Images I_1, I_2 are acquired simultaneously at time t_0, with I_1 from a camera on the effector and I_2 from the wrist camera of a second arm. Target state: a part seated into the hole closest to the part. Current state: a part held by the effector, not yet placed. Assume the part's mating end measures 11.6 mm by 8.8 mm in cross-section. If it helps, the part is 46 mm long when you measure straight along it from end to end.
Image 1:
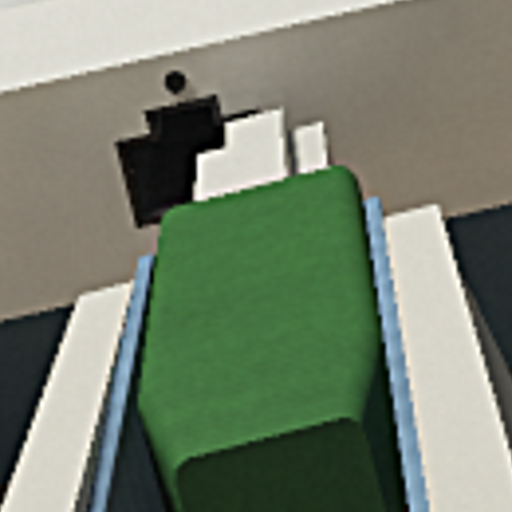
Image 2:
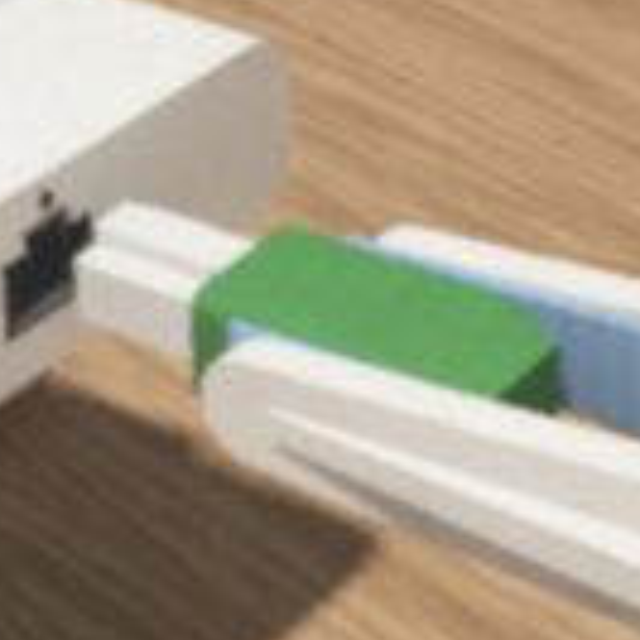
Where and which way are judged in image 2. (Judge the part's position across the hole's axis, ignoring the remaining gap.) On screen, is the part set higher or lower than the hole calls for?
higher
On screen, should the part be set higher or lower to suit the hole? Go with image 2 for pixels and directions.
lower
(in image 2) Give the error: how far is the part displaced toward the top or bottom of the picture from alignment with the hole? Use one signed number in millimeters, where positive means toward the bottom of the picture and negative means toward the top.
-3.5 mm
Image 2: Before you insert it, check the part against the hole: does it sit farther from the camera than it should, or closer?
Farther
